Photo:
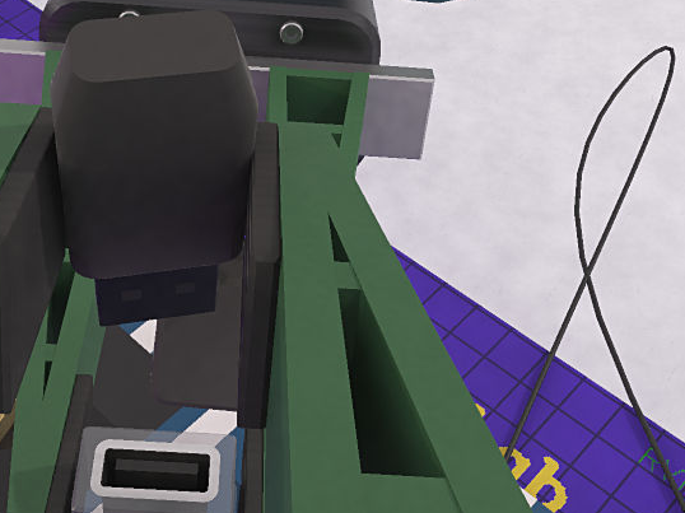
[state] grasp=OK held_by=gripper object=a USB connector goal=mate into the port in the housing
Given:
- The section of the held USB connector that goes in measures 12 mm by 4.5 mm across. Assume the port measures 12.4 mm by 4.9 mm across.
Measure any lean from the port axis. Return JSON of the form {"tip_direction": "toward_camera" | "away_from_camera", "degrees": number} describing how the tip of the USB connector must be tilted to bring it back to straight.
{"tip_direction": "toward_camera", "degrees": 6}
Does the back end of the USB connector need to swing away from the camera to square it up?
Yes
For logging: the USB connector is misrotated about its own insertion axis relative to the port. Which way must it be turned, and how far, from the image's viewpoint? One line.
clockwise 13 degrees
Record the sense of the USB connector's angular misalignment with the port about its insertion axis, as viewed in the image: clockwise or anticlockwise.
anticlockwise
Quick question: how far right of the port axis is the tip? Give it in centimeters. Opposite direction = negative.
0.01
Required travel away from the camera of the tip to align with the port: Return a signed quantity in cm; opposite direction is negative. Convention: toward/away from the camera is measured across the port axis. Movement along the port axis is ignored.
-0.61
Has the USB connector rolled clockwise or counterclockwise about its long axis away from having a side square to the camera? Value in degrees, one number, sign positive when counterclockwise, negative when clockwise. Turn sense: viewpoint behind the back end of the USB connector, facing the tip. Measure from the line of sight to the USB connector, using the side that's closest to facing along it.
8
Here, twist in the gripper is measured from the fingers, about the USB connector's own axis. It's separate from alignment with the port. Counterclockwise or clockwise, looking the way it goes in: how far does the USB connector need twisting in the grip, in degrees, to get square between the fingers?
clockwise, 13 degrees
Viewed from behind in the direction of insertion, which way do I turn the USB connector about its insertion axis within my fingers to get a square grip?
Clockwise
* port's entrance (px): (156, 470)
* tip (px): (155, 301)
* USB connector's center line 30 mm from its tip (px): (154, 115)
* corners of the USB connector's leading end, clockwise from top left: (95, 290), (209, 275), (216, 312), (99, 328)
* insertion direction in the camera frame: [-0.07, 0.69, 0.72]
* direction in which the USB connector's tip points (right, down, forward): [-0.08, 0.62, 0.78]
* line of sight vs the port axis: 28°
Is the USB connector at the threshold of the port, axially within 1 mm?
no
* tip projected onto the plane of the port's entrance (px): (156, 423)
